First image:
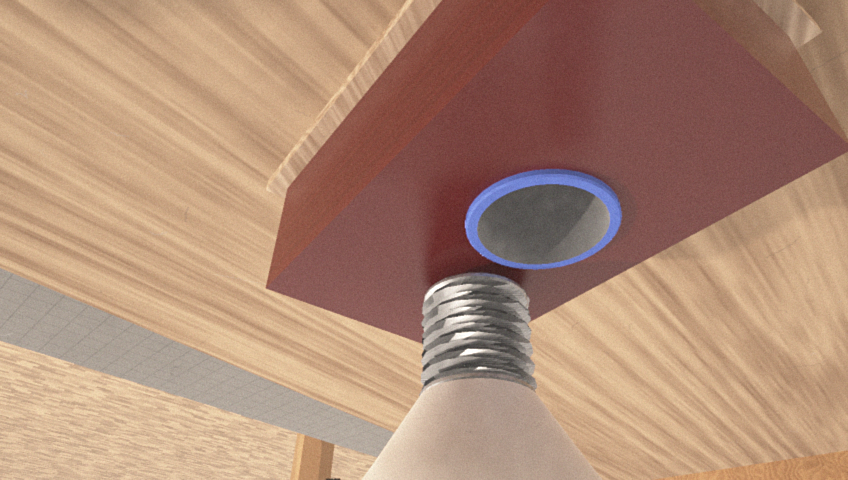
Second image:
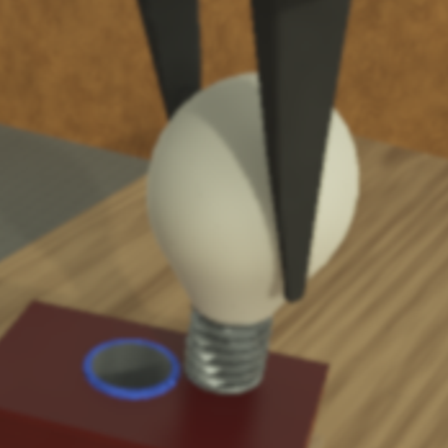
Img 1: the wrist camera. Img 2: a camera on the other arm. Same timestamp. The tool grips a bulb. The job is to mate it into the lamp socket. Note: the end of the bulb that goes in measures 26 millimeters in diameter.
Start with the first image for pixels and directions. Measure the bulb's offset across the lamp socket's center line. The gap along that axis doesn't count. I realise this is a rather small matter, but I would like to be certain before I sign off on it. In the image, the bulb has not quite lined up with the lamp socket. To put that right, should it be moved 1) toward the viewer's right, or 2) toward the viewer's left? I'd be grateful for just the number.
1
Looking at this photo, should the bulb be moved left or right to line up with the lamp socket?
It should be moved right.
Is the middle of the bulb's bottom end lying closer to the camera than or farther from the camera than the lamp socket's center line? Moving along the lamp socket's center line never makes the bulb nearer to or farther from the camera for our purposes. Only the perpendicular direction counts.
farther
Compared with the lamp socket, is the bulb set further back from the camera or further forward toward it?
Further back
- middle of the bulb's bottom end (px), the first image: x=475, y=299
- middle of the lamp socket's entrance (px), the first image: x=542, y=227
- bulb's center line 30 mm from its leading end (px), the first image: x=478, y=420
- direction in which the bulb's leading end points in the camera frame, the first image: [0.03, -0.80, 0.60]
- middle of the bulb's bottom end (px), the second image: x=223, y=371
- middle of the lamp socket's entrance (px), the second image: x=131, y=365
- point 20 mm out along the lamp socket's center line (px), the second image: x=134, y=311
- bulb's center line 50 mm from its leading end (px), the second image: x=245, y=223
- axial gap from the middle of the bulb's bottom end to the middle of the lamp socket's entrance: 1 mm
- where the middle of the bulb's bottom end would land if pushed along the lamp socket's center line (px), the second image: x=223, y=374
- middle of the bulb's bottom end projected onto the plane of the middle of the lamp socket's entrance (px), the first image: x=475, y=295
